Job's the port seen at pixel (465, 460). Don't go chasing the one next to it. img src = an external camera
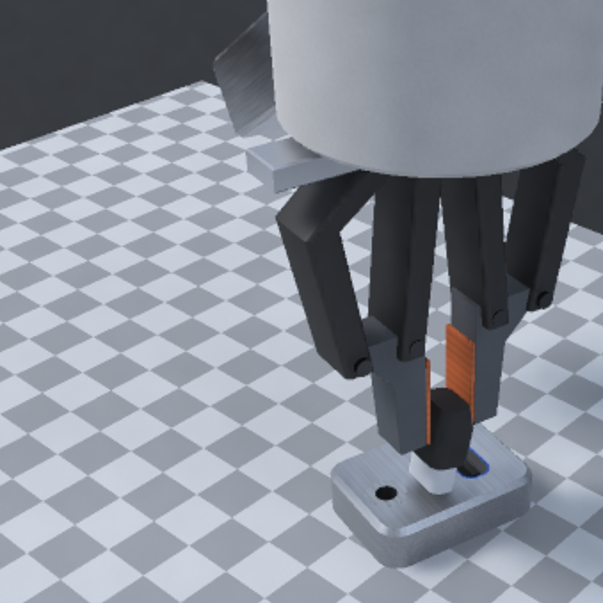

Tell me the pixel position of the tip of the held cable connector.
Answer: (430, 479)
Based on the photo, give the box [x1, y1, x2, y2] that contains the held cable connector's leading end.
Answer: [408, 465, 452, 494]
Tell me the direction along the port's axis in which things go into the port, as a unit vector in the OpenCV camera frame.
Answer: [-0.02, 0.82, 0.58]
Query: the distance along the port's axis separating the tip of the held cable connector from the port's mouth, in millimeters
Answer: 3
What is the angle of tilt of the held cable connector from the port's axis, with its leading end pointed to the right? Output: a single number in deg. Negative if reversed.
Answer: -10
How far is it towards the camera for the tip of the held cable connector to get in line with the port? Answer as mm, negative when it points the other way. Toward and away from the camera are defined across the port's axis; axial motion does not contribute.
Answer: -12
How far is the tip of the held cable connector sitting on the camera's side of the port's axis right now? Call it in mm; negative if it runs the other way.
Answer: 12
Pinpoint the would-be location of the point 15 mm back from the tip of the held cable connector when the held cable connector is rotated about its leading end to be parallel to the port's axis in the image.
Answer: (430, 436)
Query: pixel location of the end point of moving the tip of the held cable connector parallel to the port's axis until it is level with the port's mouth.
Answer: (430, 487)
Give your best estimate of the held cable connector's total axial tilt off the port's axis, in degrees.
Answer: 12
